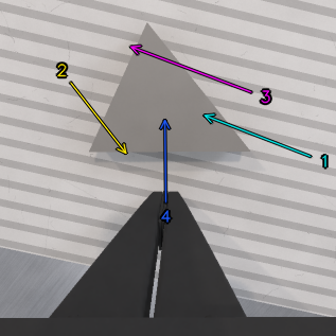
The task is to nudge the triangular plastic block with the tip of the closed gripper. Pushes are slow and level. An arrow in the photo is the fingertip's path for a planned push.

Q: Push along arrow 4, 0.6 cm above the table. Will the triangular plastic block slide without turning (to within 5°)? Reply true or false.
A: true
